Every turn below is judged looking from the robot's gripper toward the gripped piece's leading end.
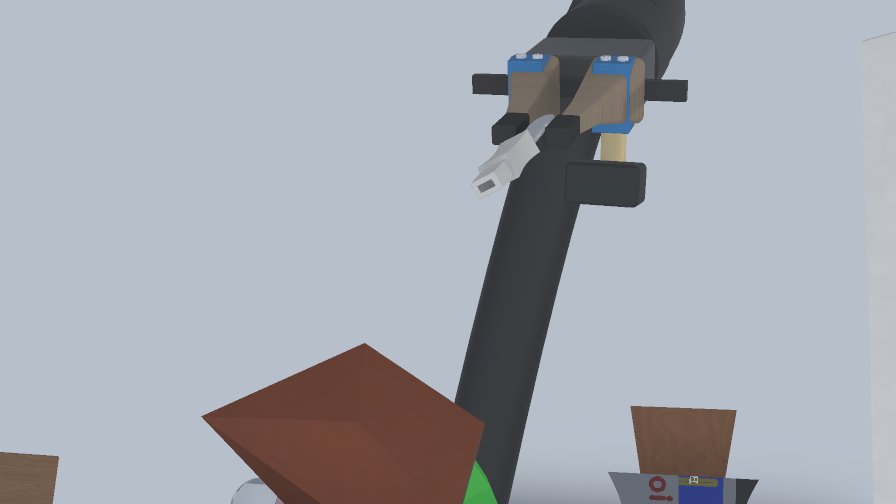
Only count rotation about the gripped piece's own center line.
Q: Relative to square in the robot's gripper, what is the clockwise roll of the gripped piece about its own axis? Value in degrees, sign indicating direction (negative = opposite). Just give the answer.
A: 29
